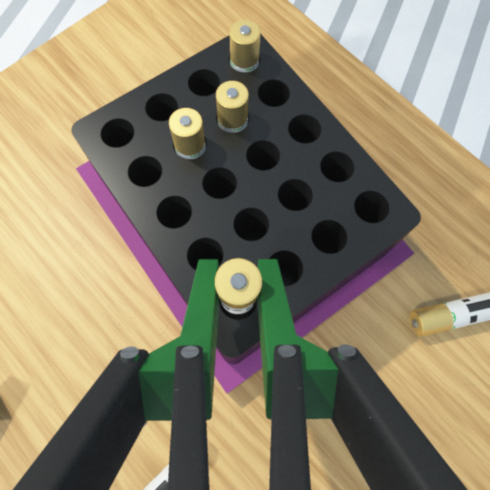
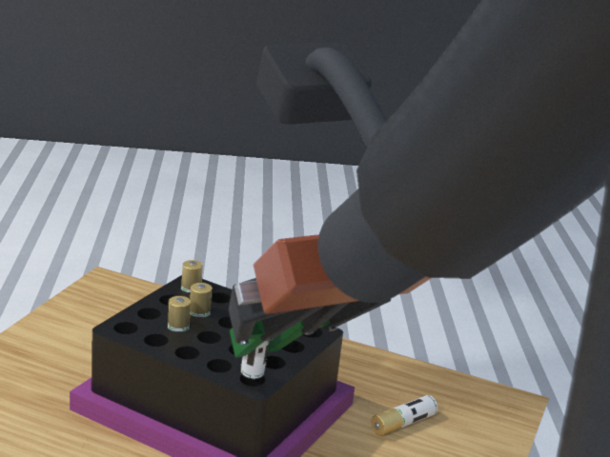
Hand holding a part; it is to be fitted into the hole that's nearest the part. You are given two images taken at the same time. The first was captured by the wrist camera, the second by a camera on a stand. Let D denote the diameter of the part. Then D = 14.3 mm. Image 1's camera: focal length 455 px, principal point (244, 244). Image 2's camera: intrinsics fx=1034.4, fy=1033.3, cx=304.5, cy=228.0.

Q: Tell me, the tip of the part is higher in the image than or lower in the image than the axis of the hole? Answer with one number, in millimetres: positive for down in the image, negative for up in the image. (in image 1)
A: -1

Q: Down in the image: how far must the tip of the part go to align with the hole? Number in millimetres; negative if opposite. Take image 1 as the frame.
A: +1

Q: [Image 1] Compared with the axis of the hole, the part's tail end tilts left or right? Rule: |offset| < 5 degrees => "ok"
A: ok

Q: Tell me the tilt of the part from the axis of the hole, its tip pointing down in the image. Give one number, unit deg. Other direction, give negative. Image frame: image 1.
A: -6
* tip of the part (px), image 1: (237, 296)
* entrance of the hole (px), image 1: (238, 300)
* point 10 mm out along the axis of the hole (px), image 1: (238, 296)
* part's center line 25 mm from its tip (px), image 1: (238, 290)
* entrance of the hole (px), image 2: (252, 379)
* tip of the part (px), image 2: (252, 371)
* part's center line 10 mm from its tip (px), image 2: (254, 358)
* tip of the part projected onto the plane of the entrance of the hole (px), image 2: (251, 378)
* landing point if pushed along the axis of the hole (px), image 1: (237, 298)
